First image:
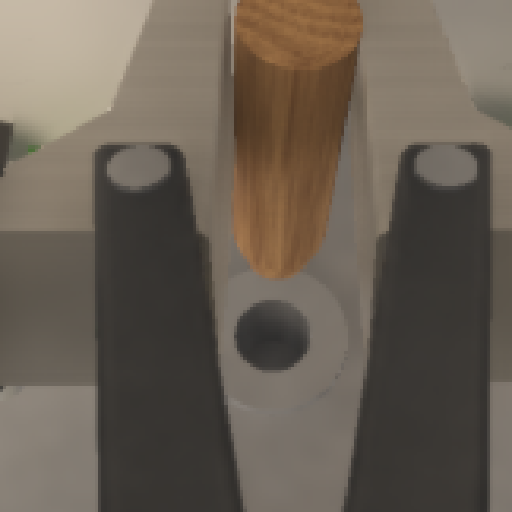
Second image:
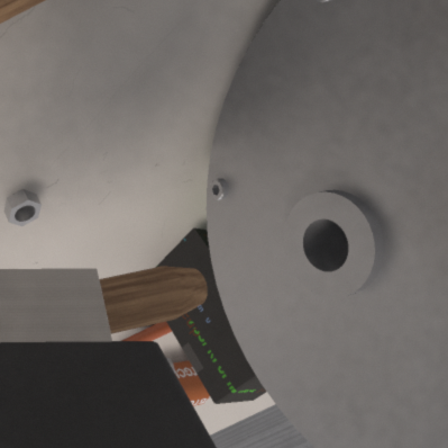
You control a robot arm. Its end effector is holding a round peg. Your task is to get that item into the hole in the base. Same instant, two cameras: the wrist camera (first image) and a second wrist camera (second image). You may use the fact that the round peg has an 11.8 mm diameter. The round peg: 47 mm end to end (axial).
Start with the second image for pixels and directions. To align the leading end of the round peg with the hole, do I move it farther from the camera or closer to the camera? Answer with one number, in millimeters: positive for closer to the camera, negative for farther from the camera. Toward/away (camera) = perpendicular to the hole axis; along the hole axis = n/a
-1.6

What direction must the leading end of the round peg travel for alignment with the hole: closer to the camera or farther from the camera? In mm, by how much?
1.6 mm farther

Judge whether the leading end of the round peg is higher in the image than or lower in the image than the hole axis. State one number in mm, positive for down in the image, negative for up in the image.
2.3

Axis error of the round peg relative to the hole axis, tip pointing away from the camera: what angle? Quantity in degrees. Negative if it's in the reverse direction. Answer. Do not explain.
2

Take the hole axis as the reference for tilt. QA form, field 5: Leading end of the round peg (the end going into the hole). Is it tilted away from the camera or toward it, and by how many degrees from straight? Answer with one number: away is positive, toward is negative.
2°

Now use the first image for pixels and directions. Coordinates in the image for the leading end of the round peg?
(276, 251)

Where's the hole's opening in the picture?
(272, 335)

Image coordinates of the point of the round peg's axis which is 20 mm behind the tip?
(284, 172)

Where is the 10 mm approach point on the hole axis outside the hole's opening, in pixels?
(273, 310)

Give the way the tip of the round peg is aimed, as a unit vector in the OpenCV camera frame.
[-0.06, 0.54, 0.84]

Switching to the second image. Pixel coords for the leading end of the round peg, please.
(195, 286)

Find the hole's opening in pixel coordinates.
(324, 245)

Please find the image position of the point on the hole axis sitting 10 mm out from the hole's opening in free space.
(287, 254)

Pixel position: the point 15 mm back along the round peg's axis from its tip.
(133, 300)

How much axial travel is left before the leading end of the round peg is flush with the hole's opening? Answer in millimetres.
35.6 mm

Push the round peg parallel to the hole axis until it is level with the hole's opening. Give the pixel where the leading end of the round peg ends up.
(333, 253)

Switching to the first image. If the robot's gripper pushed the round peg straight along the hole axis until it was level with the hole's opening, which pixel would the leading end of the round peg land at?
(274, 351)
